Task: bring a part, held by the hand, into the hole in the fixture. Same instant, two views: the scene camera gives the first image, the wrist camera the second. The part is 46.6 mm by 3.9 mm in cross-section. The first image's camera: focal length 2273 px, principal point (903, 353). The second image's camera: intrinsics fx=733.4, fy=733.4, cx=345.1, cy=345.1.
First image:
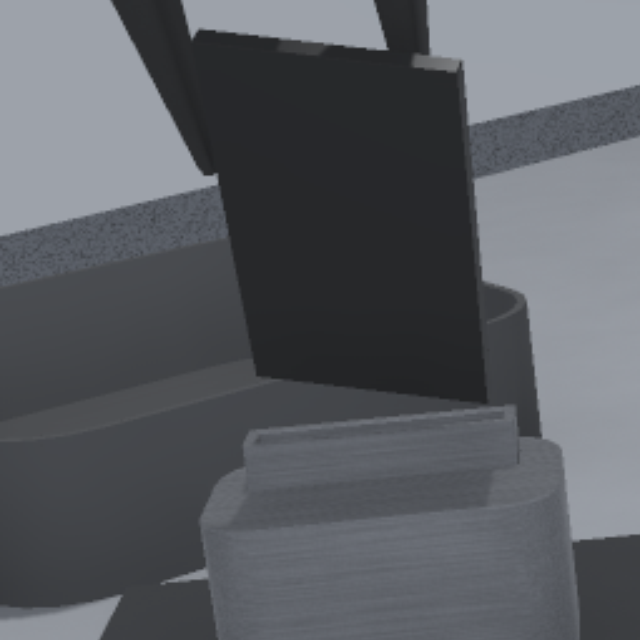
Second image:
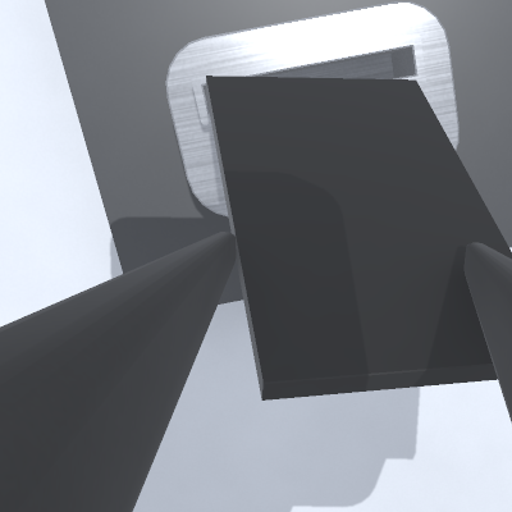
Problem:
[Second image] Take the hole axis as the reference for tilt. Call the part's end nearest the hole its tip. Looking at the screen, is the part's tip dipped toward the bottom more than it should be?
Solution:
No

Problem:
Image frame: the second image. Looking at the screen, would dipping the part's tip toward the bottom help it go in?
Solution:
Yes

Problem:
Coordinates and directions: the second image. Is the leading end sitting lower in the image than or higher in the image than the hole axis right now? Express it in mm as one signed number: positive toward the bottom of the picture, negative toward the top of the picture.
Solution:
1.3

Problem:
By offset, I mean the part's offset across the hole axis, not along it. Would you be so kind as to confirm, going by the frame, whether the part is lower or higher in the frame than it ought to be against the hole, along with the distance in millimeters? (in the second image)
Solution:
Lower, 1.3 mm

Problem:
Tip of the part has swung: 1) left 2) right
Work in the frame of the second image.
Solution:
1

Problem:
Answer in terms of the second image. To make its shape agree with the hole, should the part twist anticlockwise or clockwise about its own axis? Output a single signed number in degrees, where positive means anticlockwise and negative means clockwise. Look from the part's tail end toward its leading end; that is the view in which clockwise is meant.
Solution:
13
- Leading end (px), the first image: (374, 384)
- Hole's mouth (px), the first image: (381, 425)
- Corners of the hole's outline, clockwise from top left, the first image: (259, 432), (503, 409), (502, 418), (255, 442)
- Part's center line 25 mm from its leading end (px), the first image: (362, 294)
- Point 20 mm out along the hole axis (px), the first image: (368, 330)
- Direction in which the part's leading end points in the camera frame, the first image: [-0.07, 0.70, 0.72]
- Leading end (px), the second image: (313, 85)
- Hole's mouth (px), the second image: (310, 80)
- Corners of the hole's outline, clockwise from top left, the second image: (202, 85), (412, 46), (416, 74), (209, 113)
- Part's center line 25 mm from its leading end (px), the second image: (337, 149)
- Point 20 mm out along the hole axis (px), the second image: (314, 78)
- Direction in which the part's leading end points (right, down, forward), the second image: [-0.22, -0.73, 0.64]
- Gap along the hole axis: 9.2 mm
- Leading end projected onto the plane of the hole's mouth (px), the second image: (311, 86)
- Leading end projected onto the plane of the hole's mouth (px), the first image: (380, 427)
